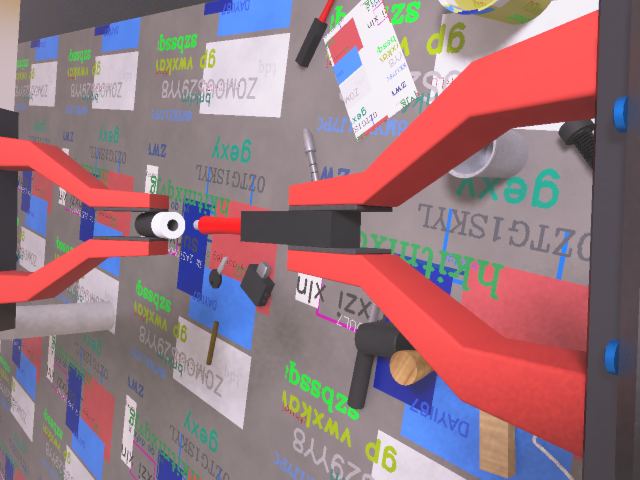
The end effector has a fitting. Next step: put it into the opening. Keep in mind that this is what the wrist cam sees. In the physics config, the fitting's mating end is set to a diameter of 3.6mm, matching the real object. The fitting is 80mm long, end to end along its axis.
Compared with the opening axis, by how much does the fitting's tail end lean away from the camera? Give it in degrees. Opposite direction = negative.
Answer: -2

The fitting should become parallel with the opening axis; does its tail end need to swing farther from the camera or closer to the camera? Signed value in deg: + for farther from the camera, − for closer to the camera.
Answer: 2

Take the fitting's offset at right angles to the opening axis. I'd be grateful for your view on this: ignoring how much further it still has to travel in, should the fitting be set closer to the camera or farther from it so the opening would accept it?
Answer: closer

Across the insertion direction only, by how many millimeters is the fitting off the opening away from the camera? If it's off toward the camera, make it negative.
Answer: +3.2 mm
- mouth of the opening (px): (172, 225)
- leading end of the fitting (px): (197, 224)
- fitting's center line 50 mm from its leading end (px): (277, 227)
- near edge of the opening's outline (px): (167, 225)
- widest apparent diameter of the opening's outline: 11 px
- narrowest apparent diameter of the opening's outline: 10 px
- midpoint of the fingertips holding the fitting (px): (306, 228)
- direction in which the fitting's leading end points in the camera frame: [-0.62, -0.04, 0.78]
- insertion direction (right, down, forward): [-0.65, -0.03, 0.76]
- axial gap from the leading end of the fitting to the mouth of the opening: 13.3 mm
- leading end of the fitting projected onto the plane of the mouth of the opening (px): (180, 224)
